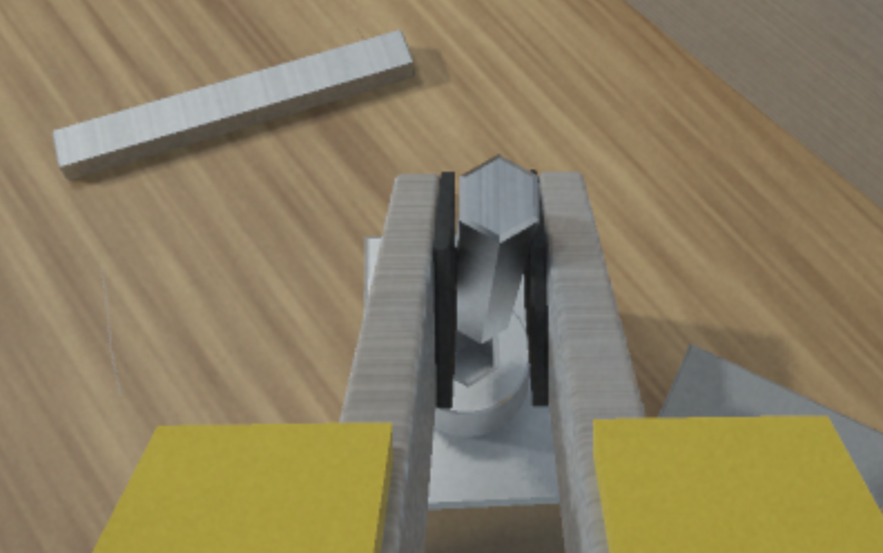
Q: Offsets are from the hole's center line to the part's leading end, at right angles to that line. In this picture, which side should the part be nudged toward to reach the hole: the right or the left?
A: It should be nudged toward the left.
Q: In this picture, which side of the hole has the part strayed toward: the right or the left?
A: It has strayed toward the right.
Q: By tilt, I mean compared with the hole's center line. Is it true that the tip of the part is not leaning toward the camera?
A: Yes
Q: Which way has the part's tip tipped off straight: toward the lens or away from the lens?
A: Away from the lens, by 13°.
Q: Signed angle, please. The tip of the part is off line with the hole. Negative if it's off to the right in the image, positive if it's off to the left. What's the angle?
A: 2°
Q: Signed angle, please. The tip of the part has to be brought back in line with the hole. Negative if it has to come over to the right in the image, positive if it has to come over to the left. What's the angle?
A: -2°
